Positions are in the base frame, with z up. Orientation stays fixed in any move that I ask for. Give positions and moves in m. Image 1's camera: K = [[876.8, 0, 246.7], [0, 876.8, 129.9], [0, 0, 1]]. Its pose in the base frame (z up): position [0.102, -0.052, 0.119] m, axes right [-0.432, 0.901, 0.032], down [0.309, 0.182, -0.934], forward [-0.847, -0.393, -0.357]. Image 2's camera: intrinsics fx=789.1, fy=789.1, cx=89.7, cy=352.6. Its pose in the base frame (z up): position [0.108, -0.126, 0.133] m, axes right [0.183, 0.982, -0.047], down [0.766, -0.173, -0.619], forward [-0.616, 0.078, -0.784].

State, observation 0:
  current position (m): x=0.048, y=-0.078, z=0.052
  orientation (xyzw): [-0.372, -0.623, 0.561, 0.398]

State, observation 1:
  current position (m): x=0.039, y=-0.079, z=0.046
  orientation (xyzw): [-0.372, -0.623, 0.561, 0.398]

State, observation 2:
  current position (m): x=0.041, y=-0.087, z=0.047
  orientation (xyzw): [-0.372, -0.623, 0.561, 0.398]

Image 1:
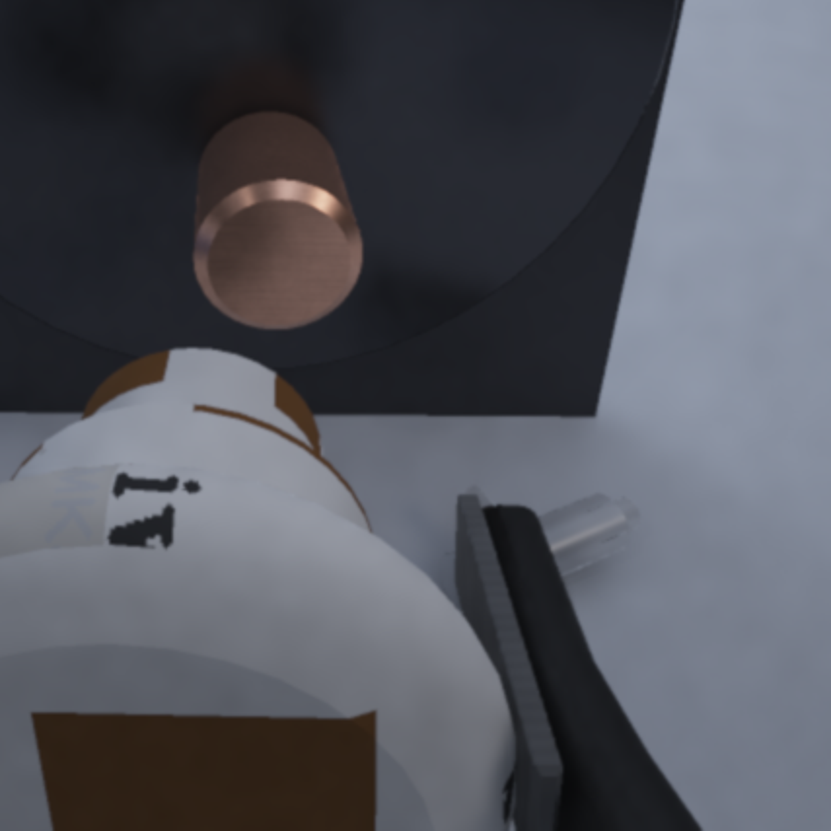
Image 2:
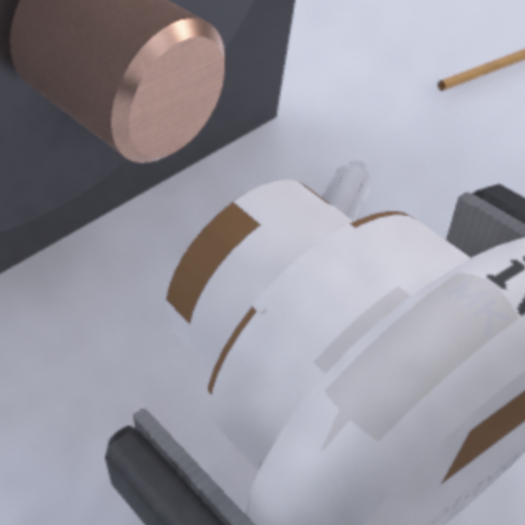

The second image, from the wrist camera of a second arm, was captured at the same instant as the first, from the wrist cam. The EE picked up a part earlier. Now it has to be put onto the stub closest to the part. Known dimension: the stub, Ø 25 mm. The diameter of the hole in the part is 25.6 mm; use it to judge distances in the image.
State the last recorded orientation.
[-0.372, -0.623, 0.561, 0.398]
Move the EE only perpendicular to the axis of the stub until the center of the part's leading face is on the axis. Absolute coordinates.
x=0.036, y=-0.077, z=0.057
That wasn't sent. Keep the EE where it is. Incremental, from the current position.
x=0.000, y=0.000, z=0.000
